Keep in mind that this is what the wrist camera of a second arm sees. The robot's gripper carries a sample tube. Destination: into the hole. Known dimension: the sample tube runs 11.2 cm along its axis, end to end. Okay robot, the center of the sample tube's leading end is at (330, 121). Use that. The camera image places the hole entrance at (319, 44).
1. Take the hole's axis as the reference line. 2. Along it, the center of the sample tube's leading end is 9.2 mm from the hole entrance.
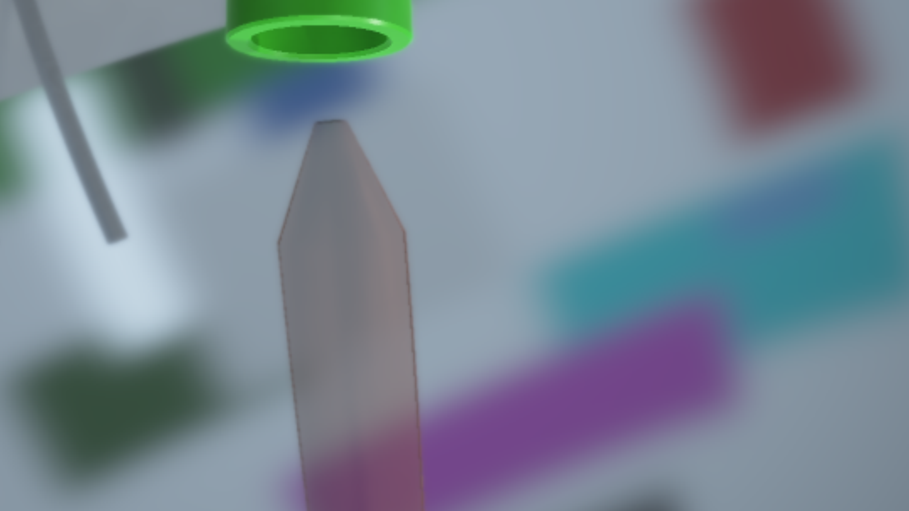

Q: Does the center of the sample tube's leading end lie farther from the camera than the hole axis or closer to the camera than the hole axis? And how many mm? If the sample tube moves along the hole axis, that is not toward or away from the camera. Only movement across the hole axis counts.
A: 1.6 mm farther
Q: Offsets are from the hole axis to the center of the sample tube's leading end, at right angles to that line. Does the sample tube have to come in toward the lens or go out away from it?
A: in
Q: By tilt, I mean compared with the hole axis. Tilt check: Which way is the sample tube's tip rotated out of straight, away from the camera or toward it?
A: The tip is rotated 3° toward the camera.
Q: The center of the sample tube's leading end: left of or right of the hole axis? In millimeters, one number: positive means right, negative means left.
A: 1.3
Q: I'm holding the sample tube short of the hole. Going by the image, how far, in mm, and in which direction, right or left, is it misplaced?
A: 1.3 mm, right
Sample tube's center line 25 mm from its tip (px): (349, 322)
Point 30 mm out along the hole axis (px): (319, 293)
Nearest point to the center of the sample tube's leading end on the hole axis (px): (319, 119)
